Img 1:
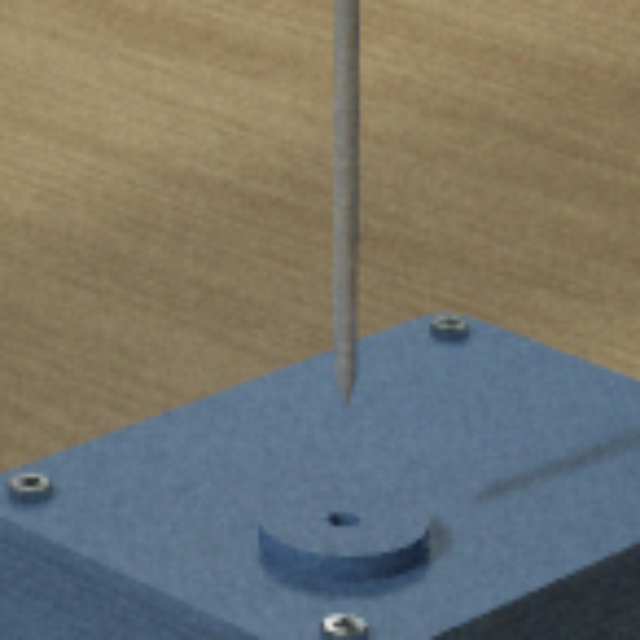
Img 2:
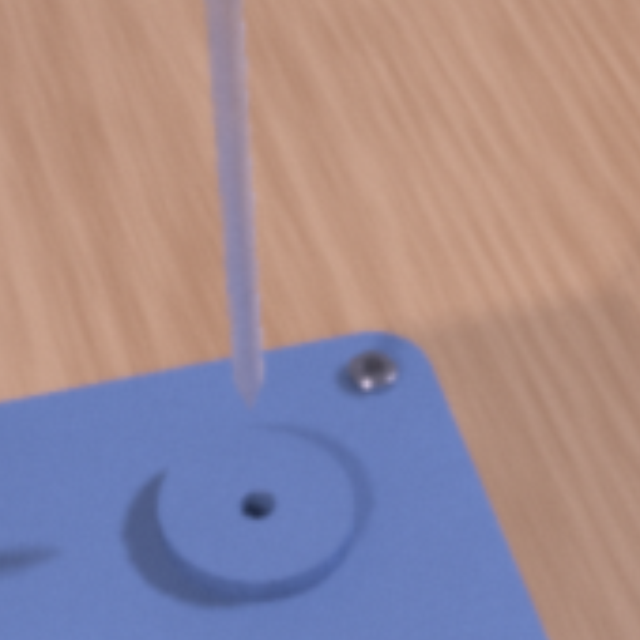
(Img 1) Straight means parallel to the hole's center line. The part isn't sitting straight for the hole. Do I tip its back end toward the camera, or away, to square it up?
Toward
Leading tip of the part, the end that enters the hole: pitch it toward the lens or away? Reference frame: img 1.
Away
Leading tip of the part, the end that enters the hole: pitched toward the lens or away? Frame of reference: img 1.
Toward the lens
